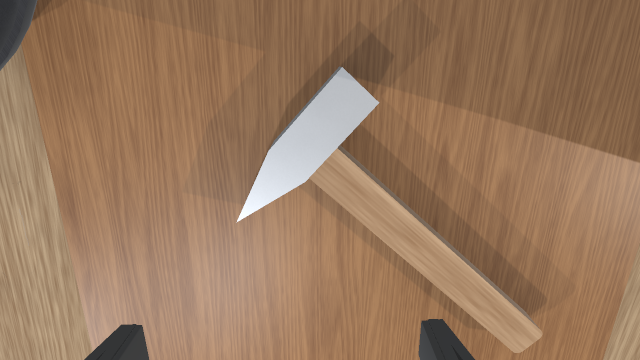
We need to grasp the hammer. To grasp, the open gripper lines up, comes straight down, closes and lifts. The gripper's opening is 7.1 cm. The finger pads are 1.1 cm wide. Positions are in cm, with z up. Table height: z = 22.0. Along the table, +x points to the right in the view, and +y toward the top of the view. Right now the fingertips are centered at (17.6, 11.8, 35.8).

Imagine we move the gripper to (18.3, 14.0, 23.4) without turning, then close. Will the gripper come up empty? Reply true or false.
false

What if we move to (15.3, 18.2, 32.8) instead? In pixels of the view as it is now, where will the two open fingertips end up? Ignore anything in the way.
(80, 81) and (331, 77)

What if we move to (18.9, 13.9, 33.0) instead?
(217, 222) and (443, 218)

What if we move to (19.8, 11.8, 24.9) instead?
(277, 195) and (406, 193)
